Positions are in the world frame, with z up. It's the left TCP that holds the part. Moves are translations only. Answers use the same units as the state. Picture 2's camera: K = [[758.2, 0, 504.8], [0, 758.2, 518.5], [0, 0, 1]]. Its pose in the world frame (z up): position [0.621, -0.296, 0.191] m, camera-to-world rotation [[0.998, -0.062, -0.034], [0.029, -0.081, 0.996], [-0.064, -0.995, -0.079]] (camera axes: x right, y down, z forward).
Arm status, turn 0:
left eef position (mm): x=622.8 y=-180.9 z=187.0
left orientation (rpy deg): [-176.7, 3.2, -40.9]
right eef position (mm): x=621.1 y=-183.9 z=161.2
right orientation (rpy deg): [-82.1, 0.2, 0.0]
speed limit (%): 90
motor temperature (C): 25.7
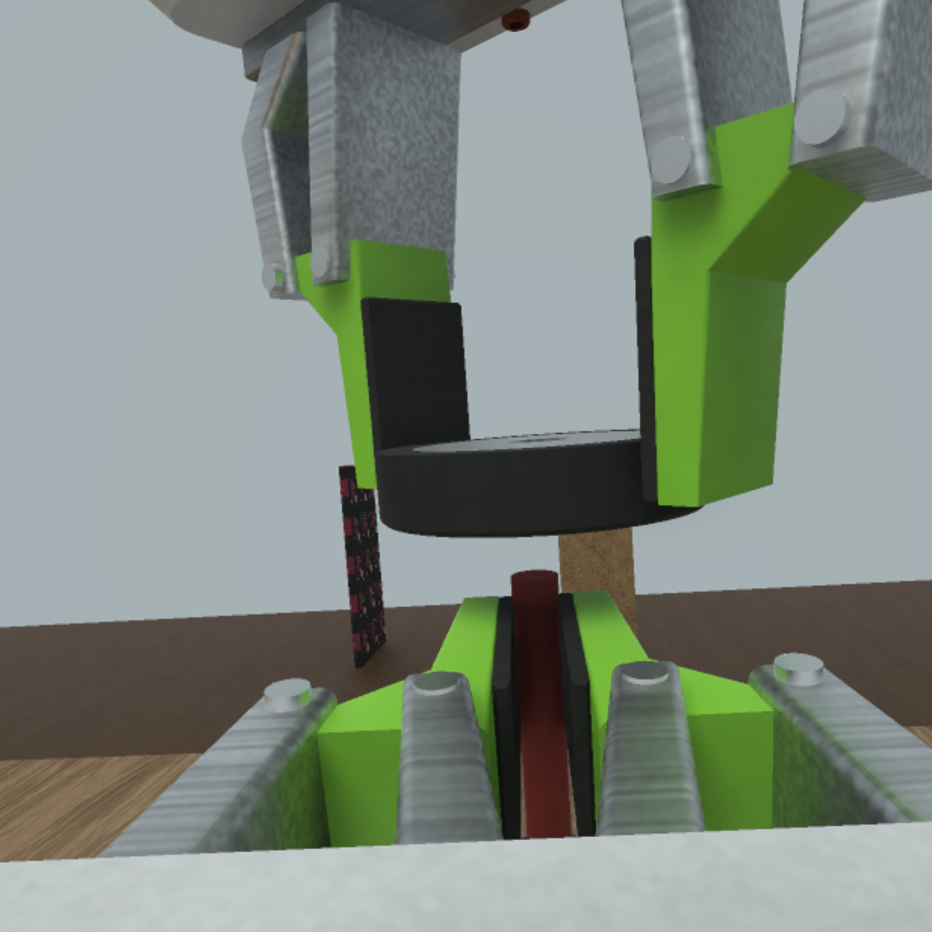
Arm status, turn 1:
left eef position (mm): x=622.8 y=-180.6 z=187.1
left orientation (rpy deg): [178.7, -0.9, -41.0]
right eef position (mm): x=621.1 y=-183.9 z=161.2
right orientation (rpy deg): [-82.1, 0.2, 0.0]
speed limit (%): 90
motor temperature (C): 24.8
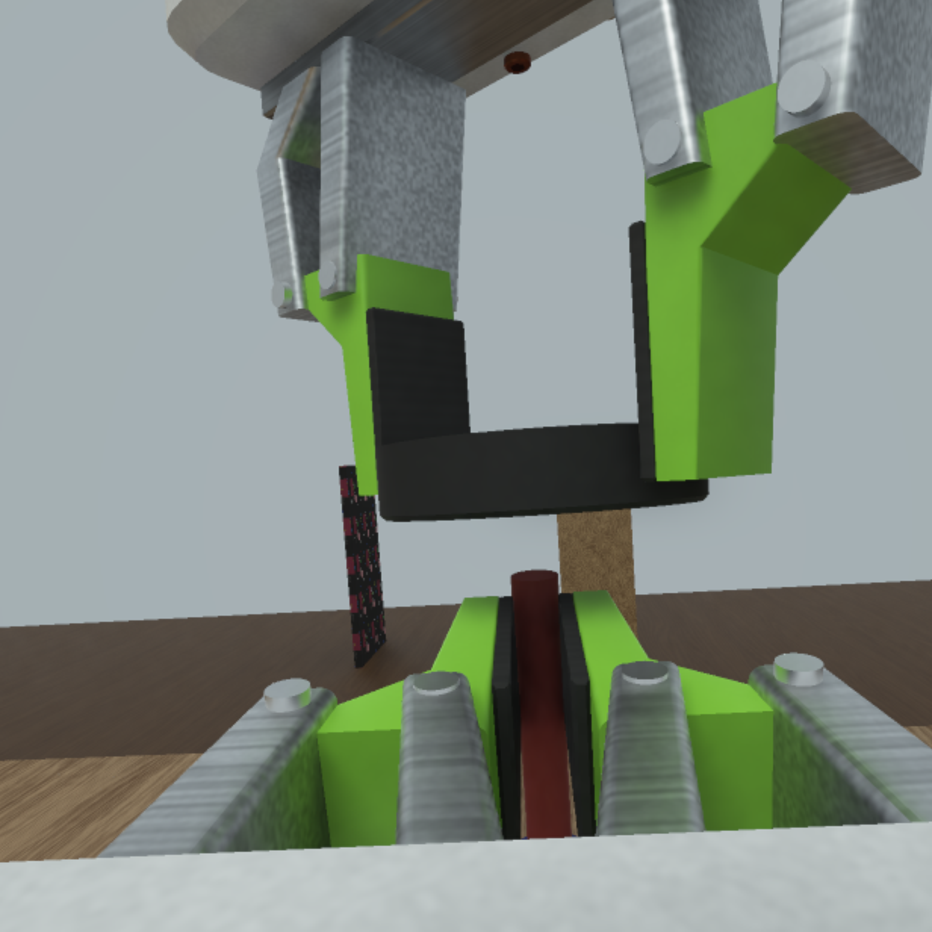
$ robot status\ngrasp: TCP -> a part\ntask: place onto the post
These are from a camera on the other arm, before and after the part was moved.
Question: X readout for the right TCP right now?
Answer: 621.1
